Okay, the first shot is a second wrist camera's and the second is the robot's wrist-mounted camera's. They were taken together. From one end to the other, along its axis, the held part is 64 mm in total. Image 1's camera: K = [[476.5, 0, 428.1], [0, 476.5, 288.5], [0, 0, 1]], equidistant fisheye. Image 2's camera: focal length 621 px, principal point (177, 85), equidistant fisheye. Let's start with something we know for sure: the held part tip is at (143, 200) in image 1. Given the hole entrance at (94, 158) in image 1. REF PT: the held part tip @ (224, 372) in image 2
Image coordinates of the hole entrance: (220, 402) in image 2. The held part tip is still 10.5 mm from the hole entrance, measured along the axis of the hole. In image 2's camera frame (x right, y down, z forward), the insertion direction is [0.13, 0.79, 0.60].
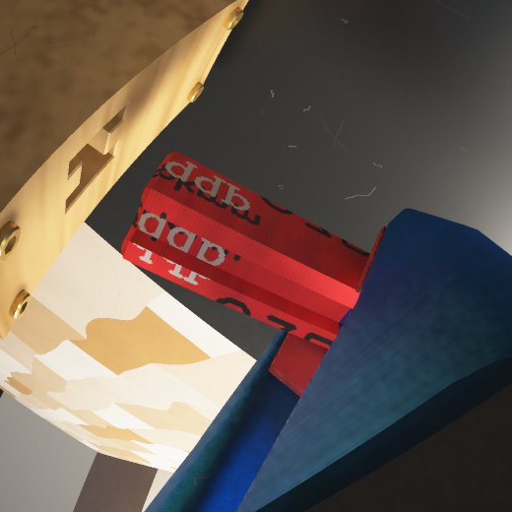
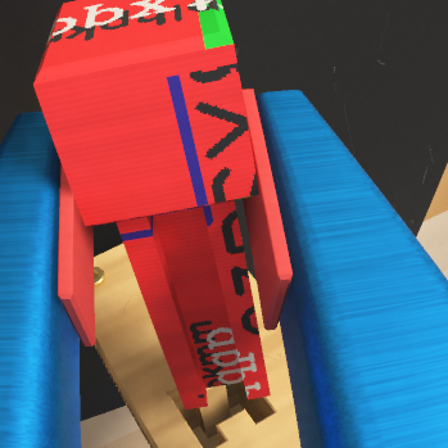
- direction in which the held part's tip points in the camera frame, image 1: [-0.76, -0.40, -0.52]
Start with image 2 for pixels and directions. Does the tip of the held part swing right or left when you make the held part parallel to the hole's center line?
left
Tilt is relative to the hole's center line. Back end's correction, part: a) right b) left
a
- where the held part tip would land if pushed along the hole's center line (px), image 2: (228, 397)
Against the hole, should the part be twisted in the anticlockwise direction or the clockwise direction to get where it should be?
anticlockwise
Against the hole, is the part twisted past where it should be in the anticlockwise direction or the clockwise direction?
clockwise
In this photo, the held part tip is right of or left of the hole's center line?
right
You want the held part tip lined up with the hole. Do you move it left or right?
left
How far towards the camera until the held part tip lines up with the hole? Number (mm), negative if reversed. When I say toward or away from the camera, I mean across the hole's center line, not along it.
1
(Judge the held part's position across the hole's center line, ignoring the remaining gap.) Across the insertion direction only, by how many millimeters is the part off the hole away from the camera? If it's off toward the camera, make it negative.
+1 mm
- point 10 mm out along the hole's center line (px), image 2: (215, 379)
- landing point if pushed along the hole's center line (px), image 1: (93, 164)
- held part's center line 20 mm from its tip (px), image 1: (250, 252)
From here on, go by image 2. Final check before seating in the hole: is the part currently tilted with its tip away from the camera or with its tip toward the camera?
It is tilted with its tip 8° toward the camera.
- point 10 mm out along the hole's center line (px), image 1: (142, 192)
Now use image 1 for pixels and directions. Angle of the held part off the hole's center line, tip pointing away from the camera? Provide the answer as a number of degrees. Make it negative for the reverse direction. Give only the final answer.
-5
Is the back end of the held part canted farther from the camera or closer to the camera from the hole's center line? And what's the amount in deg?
5° farther
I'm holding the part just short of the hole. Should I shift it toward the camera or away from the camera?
I should shift it toward the camera.
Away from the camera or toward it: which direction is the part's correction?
Toward the camera.
